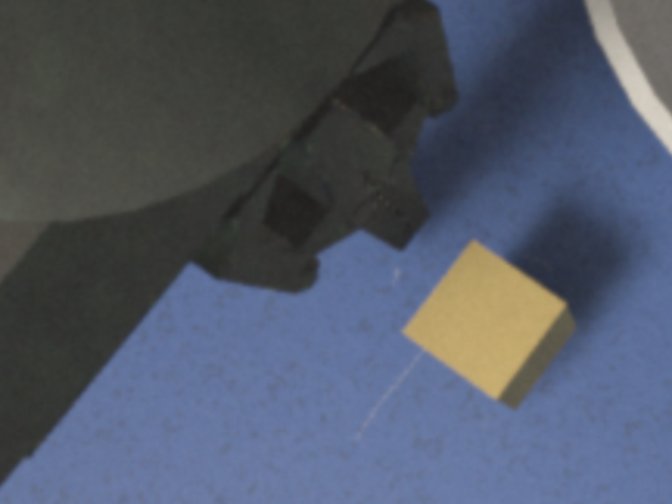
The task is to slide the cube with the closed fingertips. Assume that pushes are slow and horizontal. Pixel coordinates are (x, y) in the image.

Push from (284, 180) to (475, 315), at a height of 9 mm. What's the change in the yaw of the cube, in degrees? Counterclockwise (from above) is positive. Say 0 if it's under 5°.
0
